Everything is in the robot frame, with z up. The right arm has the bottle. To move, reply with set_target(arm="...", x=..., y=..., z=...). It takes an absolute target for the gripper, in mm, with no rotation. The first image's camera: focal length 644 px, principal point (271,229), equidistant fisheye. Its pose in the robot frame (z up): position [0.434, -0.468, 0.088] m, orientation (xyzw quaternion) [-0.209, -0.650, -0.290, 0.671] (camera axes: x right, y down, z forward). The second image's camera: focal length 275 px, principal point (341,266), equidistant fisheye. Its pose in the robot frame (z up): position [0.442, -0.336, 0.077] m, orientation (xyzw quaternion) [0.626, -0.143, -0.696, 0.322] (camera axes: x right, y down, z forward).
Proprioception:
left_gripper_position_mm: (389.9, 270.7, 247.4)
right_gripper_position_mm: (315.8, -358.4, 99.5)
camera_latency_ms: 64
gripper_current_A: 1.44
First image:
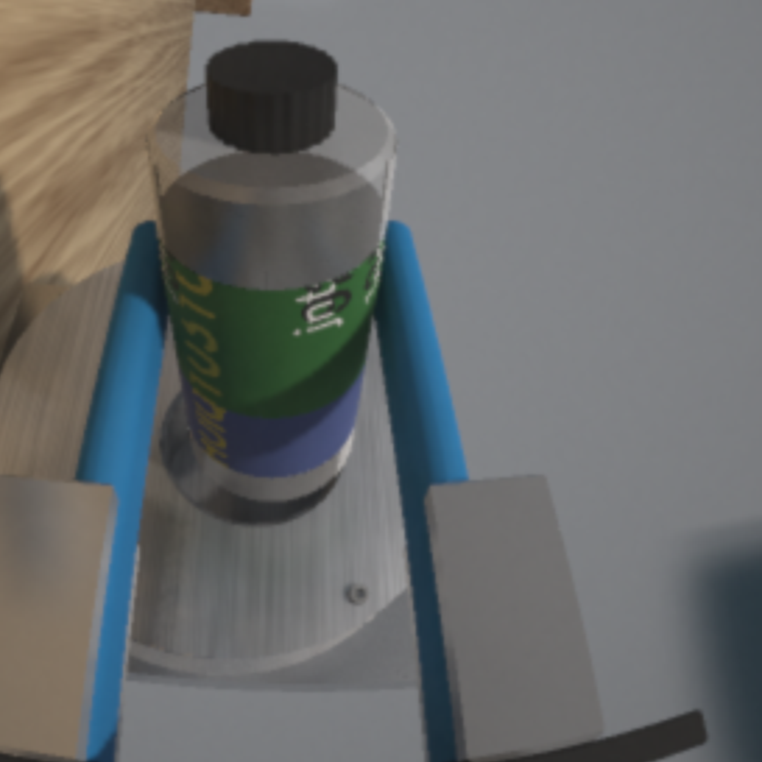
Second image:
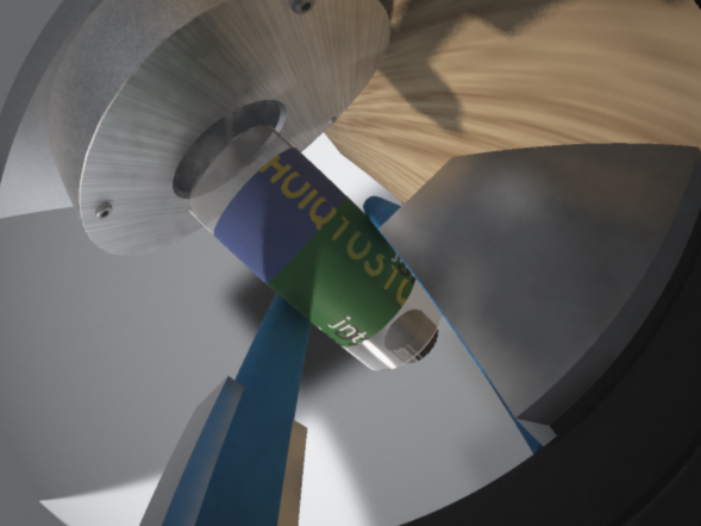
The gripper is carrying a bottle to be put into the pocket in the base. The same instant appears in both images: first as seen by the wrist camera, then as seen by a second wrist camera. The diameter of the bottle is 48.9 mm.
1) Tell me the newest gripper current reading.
1.44 A
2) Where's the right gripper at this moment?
(315.8, -358.4, 99.5)
